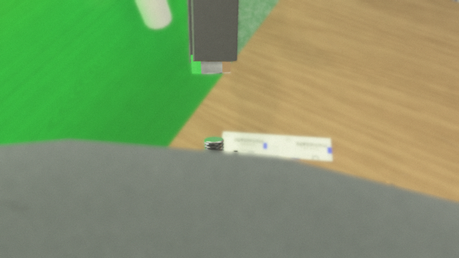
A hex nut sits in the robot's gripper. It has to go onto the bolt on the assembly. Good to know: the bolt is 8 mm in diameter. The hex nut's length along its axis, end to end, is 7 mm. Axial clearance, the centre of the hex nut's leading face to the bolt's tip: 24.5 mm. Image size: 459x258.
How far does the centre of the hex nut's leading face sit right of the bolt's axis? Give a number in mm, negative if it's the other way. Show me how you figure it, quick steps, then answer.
Leading end at [211, 73], bolt at [214, 139]
Gap along the axis ≈ 24.5 mm
Pushed straight on, it lands at [212, 136]
Its miss has a component of 1.2 px left
Scale that way ≈ 2.55 px/mm
Offset = 1.2 / 2.55 = 0.5 mm
Final answer: -0.5
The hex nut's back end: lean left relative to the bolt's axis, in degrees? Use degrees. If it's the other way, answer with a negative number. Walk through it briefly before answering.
Leading end at [211, 73]
10 mm back along its center line: [210, 45]
If it were straight, that would be at [211, 45]
The difference has a component of 0.6 px left
At about 2.73 px/mm, that's 0.6 / 2.73 = 0.2 mm
Its back end leans asin(0.2 / 10) = 1° that way, so its leading end points right
Final answer: 1
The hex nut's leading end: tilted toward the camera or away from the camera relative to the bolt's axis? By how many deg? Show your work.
If it were straight, the hex nut would be seen about 89° from end-on
It's seen about 89° from end-on
Its back end leans 89 - 89 = 0°
Final answer: 0 deg
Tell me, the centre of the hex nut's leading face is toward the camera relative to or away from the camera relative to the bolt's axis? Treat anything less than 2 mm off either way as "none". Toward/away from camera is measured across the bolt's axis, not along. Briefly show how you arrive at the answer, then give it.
Leading end at [211, 73], bolt at [214, 139]
Gap along the axis ≈ 24.5 mm
Pushed straight on, it lands at [212, 136]
Its miss has a component of 3.0 px away from the camera
Scale that way ≈ 0.68 px/mm
Offset = 3.0 / 0.68 = 4.4 mm
Final answer: away
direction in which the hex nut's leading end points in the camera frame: [0.02, 0.97, 0.24]
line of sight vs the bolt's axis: 74 deg
